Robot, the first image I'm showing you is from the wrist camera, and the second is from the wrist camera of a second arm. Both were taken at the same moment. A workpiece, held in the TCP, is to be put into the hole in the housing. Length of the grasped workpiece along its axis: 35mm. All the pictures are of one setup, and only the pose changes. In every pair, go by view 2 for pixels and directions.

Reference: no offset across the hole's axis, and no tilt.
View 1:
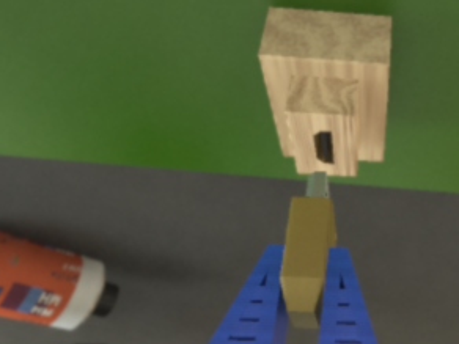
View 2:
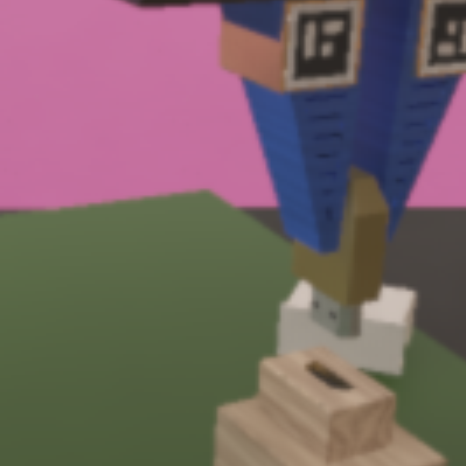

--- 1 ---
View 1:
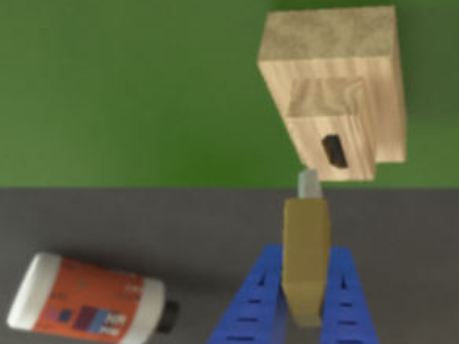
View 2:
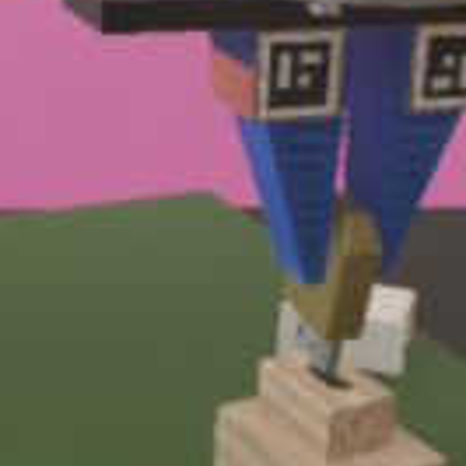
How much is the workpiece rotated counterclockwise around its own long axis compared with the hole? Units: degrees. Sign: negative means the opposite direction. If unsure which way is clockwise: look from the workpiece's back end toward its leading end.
-9
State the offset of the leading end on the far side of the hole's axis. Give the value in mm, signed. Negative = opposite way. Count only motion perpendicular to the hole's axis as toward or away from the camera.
-5.3
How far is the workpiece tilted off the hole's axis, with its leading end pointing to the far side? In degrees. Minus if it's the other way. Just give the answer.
+2
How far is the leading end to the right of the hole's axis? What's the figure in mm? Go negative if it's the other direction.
-3.4
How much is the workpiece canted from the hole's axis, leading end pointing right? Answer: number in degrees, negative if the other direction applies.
-7
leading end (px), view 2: (312, 355)
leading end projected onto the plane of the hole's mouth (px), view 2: (310, 386)
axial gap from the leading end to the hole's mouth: 7.4 mm

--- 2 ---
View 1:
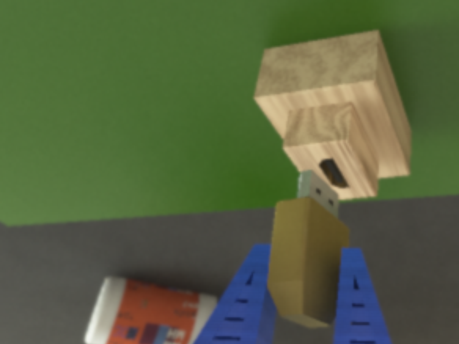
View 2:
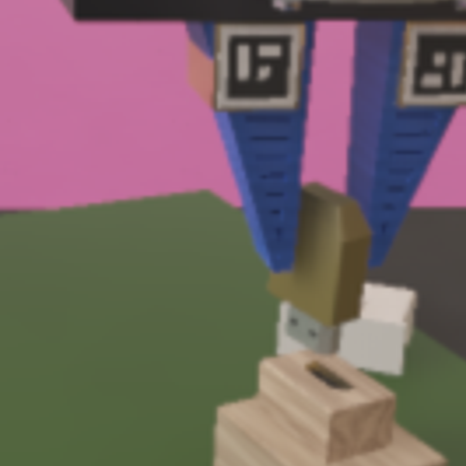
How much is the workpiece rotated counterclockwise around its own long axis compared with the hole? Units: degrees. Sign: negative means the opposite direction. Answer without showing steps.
+8
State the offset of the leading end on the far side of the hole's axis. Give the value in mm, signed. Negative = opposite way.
+3.5
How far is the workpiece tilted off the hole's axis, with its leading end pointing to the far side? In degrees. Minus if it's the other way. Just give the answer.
+3
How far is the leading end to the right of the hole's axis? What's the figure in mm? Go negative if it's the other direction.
-4.5
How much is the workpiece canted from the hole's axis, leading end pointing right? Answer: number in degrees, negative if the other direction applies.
-2
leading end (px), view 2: (308, 342)
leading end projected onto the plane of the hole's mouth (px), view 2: (306, 367)
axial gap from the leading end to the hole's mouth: 6.1 mm

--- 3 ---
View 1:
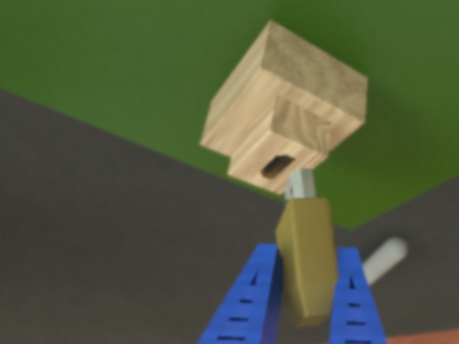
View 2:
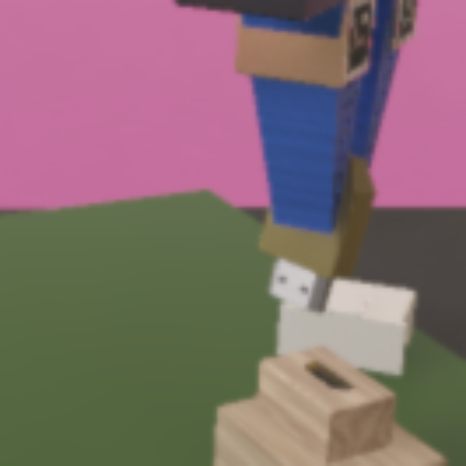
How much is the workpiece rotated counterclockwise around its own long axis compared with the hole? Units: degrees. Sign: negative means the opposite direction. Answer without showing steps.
+19
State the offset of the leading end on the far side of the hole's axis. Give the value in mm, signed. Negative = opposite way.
+11.7
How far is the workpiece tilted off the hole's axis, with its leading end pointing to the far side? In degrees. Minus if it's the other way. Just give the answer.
-9
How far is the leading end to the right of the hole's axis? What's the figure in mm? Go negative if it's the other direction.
-8.4
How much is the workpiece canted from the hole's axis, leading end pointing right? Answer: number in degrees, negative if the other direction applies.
-11
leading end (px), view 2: (294, 302)
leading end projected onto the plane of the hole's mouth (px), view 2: (290, 349)
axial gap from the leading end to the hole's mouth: 11.6 mm
